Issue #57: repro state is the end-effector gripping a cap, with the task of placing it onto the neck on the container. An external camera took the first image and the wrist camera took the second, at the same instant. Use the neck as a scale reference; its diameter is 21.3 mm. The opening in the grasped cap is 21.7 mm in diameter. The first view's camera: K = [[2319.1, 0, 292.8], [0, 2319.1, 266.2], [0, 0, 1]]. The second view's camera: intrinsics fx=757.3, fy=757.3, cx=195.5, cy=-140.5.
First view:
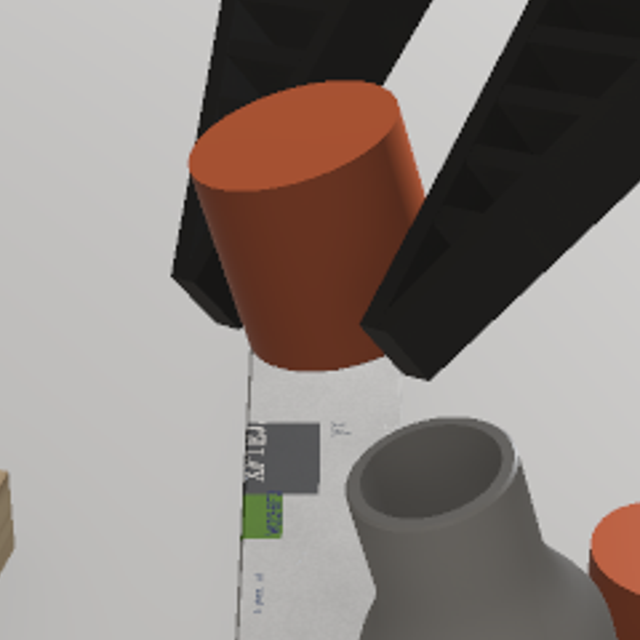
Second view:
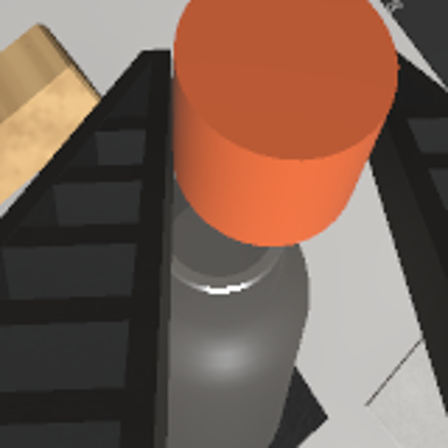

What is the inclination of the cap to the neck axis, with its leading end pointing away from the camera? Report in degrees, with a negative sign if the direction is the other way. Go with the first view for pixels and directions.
-3

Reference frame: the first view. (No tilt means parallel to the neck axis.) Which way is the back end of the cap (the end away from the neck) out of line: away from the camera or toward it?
Away from the camera

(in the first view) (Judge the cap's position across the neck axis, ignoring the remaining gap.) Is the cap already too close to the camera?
No

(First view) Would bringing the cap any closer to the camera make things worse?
No

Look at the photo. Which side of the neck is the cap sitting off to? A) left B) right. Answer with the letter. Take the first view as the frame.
A

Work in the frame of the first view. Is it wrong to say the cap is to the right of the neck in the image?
Yes

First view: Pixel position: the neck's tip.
(430, 470)

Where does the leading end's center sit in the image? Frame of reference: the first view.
(350, 313)

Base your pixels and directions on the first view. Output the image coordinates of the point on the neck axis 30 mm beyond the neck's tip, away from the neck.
(368, 264)

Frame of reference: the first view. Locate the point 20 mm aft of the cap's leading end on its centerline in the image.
(302, 164)

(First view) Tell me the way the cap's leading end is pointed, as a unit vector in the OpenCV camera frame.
[0.28, 0.84, 0.47]

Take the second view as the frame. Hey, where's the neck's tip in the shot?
(218, 214)

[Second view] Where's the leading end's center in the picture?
(264, 148)

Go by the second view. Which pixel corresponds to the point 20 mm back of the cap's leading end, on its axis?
(281, 69)

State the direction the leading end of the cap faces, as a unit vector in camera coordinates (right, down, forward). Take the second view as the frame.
[-0.03, 0.71, 0.70]

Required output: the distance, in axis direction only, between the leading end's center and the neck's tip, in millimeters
21.5 mm

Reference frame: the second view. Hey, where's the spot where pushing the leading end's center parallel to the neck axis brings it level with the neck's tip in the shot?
(257, 217)

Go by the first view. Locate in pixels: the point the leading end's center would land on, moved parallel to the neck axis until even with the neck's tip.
(395, 456)

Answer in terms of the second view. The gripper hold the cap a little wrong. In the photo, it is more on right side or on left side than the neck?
Right side

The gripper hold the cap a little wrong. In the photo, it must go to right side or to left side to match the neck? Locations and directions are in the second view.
Left side
